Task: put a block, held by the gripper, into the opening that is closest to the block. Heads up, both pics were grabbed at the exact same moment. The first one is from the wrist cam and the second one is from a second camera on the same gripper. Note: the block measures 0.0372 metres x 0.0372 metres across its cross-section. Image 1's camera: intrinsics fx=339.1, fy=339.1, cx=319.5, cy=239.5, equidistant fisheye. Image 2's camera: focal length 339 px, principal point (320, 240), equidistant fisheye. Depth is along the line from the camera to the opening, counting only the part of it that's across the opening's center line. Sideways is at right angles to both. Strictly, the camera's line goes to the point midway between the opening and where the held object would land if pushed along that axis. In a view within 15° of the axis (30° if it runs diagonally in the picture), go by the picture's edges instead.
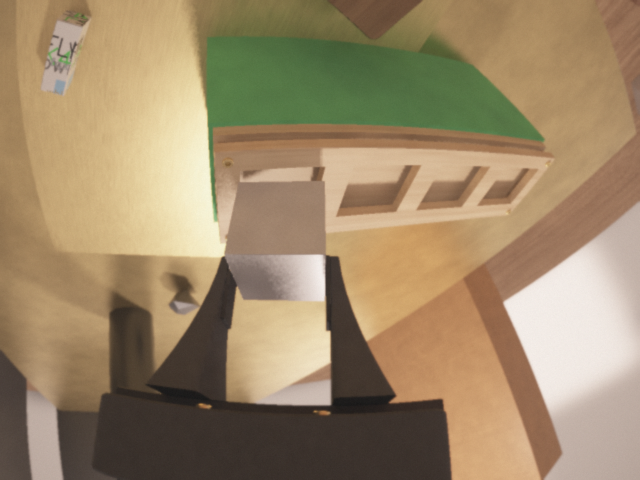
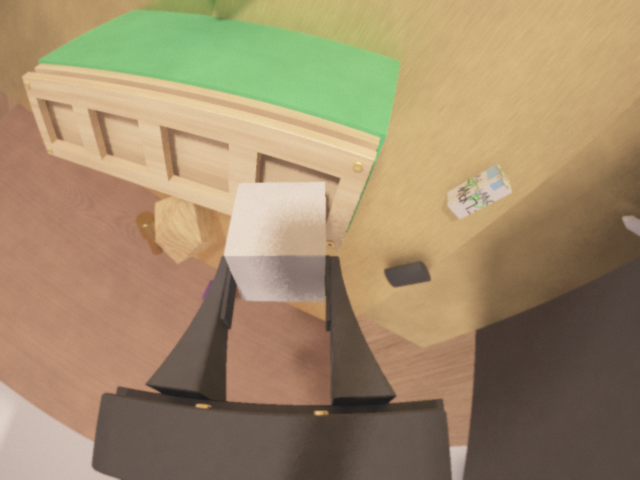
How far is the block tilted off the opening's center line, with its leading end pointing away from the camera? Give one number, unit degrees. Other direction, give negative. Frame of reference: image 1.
5
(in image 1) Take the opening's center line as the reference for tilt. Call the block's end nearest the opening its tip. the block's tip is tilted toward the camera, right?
no
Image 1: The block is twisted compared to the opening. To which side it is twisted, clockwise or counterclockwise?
Counterclockwise
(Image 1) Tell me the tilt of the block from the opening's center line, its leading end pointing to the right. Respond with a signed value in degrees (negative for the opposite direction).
14
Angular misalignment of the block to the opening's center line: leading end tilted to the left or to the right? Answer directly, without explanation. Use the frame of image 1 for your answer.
Right
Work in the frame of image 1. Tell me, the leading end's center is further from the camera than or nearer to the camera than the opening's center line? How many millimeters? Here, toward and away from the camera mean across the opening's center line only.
2 mm nearer
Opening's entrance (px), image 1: (279, 197)
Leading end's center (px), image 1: (284, 209)
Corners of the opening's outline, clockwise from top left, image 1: (240, 171), (325, 166), (311, 219), (239, 225)
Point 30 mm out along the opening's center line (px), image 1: (292, 248)
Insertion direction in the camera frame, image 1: [-0.25, -0.81, 0.52]
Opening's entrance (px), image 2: (292, 195)
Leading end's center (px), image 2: (284, 210)
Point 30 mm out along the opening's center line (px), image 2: (271, 241)
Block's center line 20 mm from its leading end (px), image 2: (281, 245)
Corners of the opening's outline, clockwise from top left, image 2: (257, 151), (340, 178), (323, 232), (253, 209)
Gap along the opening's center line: 9 mm
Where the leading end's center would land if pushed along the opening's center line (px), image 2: (291, 197)
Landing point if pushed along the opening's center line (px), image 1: (280, 194)
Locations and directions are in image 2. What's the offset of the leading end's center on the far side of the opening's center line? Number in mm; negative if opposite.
2
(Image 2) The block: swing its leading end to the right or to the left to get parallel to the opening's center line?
Right
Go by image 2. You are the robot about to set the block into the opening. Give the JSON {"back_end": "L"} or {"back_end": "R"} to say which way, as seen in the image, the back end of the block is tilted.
{"back_end": "R"}
